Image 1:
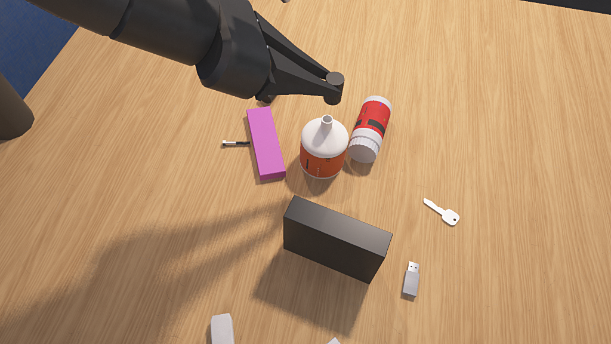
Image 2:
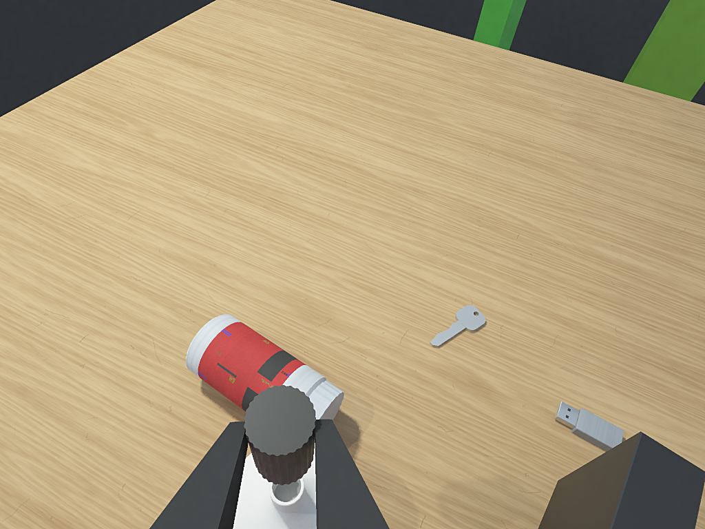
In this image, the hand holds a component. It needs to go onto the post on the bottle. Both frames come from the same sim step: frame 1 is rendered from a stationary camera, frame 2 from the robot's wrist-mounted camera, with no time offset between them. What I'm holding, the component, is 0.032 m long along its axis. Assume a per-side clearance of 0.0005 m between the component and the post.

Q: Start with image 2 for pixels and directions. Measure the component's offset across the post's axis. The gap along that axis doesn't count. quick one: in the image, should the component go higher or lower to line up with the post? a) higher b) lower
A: b
